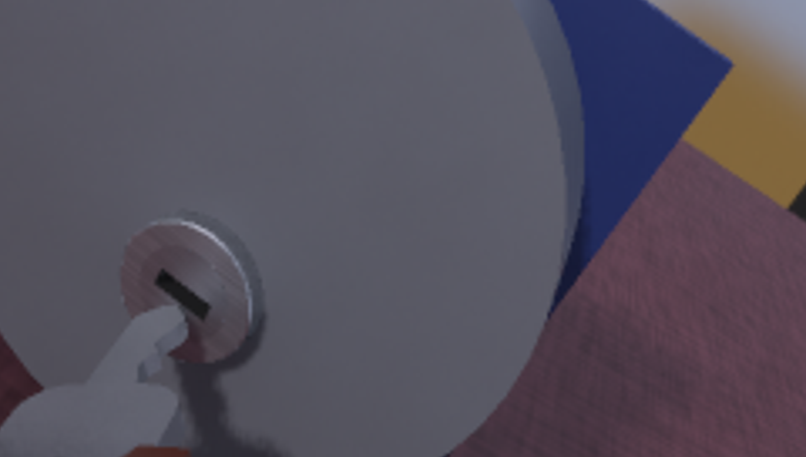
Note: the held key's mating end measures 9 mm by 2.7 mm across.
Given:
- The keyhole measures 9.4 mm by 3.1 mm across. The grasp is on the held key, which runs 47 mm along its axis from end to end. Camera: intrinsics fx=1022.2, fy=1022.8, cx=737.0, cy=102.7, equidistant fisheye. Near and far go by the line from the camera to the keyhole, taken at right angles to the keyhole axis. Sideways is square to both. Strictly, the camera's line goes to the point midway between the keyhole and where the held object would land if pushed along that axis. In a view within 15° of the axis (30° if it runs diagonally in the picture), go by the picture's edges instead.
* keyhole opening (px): [182, 294]
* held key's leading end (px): [171, 314]
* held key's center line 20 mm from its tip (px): [123, 383]
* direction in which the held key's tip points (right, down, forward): [-0.16, -0.27, 0.95]
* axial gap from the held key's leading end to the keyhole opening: 0 mm
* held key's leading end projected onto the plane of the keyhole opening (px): [172, 313]
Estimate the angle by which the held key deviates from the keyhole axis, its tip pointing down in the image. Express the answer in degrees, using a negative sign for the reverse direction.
-8
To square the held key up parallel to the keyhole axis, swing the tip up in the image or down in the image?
down
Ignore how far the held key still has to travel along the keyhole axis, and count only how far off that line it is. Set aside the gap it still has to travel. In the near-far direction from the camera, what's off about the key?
It's too far from the camera.
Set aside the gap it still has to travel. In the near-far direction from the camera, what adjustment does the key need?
Move it nearer the camera.
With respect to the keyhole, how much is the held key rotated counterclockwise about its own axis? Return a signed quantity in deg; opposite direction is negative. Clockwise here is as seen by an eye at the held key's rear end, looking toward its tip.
38
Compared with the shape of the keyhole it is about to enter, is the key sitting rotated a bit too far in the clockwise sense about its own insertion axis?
No
